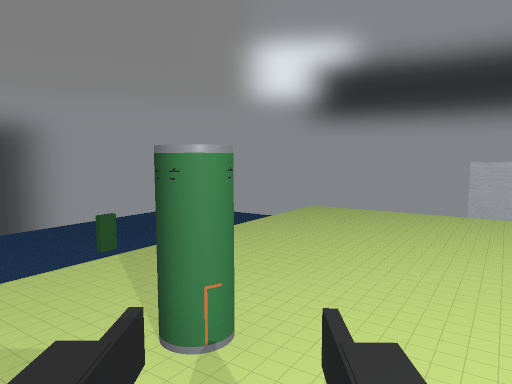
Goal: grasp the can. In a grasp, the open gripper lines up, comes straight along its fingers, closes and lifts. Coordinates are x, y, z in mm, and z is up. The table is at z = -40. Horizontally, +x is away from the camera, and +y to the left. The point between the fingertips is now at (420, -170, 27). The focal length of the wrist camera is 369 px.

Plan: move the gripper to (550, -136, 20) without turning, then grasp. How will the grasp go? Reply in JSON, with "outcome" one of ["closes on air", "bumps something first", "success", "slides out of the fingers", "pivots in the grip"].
{"outcome": "success"}
